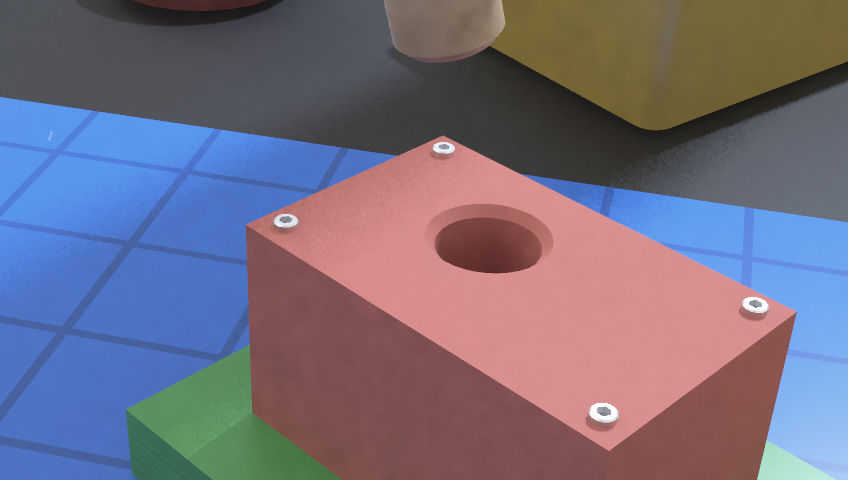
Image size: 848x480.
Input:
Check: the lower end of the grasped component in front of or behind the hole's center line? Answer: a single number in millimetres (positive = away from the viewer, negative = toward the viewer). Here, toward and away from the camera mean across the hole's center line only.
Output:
-3
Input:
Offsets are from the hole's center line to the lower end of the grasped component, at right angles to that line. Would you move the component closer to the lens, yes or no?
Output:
No
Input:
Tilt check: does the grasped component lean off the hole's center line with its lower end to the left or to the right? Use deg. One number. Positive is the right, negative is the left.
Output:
+13
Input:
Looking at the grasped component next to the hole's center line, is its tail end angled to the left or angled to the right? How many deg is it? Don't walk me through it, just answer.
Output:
Left, 13°
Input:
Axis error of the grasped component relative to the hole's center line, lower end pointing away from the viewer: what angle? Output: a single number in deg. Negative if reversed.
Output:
+2
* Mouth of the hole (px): (488, 237)
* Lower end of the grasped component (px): (450, 41)
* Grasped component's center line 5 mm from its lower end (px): (445, 14)
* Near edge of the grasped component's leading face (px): (448, 61)
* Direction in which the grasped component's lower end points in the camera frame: [0.19, 0.82, 0.55]
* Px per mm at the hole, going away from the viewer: 2.8
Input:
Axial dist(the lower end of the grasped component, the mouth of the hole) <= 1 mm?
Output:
No
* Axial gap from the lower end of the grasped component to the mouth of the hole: 42 mm
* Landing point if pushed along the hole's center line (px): (439, 241)
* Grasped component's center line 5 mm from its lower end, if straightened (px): (452, 14)
